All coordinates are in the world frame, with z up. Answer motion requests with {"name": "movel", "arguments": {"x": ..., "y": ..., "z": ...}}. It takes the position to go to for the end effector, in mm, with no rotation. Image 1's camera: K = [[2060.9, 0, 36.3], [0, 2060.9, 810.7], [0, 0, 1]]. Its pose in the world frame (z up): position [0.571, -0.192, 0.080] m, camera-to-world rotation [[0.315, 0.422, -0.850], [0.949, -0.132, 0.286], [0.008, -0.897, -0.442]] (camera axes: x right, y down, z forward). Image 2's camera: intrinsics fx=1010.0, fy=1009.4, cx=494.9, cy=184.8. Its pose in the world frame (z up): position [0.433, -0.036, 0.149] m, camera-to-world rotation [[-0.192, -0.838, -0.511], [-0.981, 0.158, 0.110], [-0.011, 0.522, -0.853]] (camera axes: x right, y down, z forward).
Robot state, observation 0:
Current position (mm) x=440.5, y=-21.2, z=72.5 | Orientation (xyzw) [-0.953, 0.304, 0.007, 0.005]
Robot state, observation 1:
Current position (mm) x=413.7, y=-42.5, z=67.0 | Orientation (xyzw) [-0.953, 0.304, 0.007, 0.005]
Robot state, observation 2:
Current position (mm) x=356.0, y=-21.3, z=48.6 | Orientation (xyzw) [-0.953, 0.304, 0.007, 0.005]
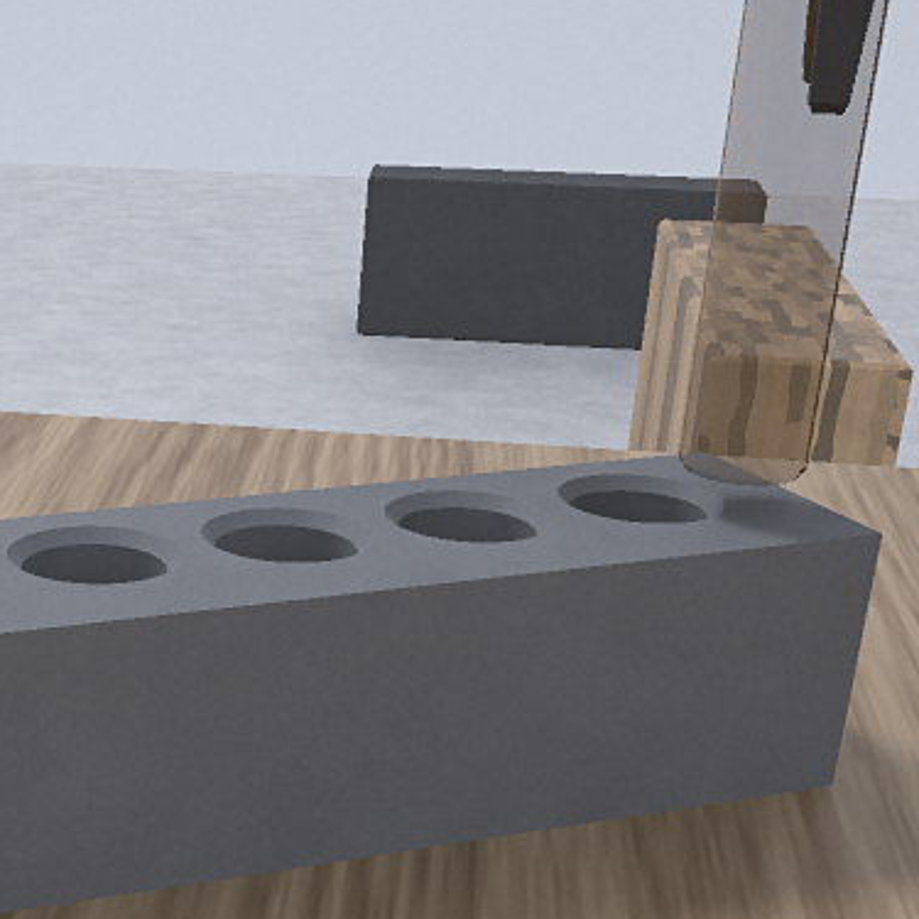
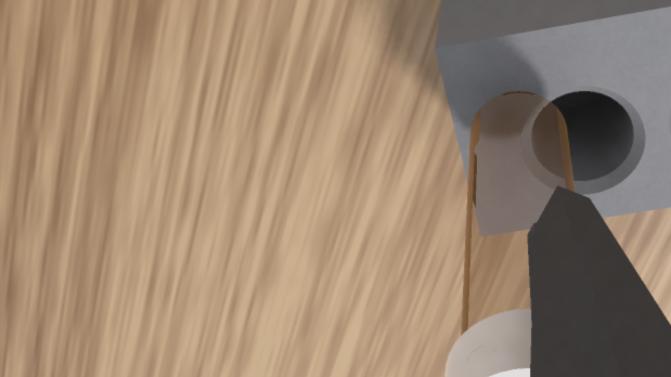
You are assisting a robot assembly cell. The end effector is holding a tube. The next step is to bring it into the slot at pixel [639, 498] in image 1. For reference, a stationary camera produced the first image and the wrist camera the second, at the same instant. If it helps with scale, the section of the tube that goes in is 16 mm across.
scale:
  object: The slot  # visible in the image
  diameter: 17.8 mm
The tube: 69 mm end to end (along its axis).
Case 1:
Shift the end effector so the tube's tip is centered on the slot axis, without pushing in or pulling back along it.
{"name": "movel", "arguments": {"x": 349.4, "y": -31.4, "z": 48.6}}
